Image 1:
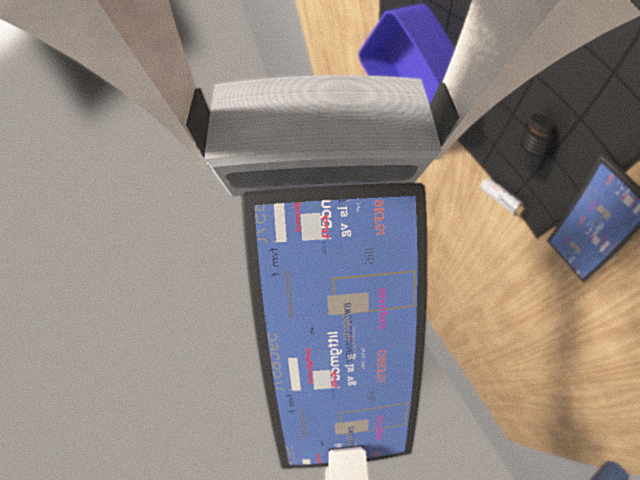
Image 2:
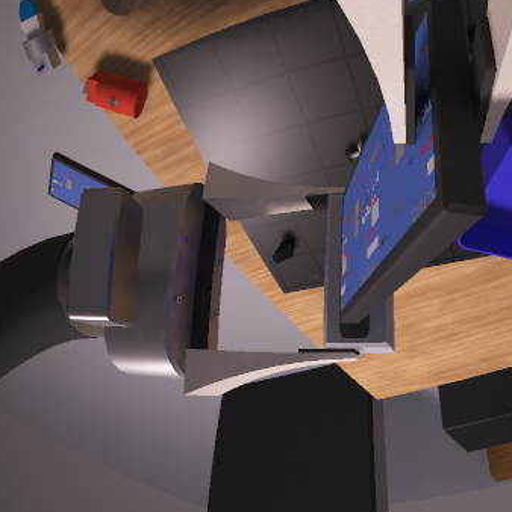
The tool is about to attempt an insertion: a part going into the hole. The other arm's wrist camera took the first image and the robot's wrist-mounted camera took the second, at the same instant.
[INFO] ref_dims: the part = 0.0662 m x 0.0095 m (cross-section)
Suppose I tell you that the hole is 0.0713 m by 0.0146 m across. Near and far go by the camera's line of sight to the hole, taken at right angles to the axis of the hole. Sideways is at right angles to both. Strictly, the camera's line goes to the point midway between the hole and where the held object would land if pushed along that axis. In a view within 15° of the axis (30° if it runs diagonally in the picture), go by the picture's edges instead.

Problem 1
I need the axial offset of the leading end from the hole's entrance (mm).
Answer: 5.0

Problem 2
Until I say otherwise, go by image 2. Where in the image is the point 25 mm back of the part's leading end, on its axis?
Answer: (359, 238)

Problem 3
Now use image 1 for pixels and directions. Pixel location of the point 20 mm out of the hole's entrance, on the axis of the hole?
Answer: (327, 228)

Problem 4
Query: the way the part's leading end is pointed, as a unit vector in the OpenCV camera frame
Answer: [-0.06, -0.99, -0.09]

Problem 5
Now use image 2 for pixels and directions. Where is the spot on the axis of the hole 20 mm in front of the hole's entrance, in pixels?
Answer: (348, 254)

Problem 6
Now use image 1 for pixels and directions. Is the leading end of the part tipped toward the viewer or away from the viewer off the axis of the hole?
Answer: toward

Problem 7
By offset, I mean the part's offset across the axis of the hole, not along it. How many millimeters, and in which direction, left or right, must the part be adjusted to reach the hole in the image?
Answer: 3.8 mm, left

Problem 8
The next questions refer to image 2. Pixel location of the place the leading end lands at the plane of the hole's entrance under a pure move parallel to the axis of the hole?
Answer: (351, 259)

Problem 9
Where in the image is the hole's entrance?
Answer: (354, 266)

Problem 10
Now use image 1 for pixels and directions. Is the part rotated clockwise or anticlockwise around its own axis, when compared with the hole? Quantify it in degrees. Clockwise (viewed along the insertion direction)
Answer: 0°

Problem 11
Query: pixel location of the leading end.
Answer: (334, 186)

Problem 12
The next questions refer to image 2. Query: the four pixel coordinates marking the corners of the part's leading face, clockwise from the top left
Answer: (345, 196), (357, 198), (355, 320), (341, 320)

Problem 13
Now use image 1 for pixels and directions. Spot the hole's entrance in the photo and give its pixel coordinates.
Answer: (323, 175)

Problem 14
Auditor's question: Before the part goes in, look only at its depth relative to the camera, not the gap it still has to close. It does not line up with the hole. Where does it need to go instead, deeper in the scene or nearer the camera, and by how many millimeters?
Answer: Deeper in the scene, 1.4 mm

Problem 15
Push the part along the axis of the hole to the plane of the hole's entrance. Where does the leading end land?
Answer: (333, 173)

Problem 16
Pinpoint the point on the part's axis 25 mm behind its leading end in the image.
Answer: (338, 255)

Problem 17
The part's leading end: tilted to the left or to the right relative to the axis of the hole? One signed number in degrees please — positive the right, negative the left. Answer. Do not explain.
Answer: 1

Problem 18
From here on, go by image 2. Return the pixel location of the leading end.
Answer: (349, 256)
